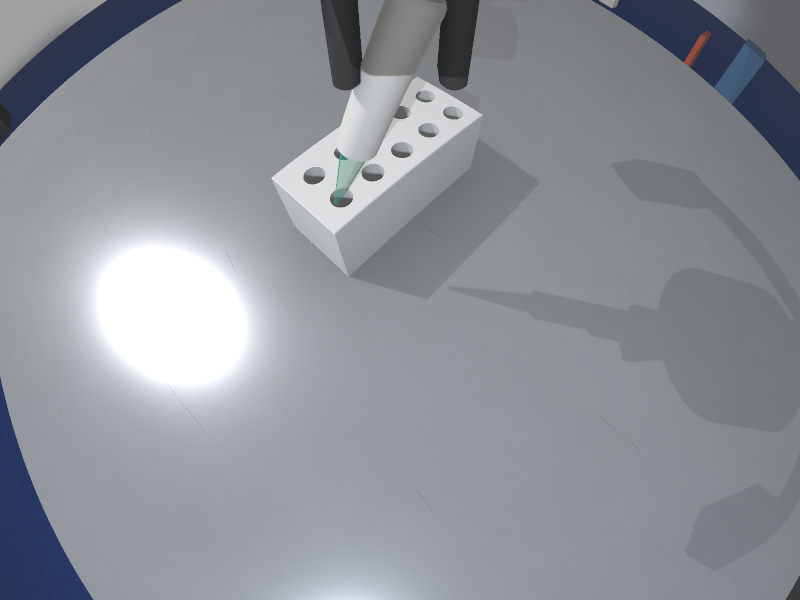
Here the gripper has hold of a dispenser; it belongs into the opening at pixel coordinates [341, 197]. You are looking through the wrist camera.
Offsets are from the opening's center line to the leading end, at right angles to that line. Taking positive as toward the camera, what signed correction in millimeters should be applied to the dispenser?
-8.3 mm
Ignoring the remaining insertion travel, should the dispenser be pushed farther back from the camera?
Yes.
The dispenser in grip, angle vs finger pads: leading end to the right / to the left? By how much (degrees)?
19.2° left
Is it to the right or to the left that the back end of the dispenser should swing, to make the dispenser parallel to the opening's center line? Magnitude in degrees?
18.6° left
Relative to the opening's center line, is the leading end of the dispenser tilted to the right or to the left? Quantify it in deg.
18.6° left
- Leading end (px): (336, 202)
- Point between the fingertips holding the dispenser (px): (400, 75)
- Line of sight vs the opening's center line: 35.9°
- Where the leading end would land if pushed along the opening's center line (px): (339, 215)
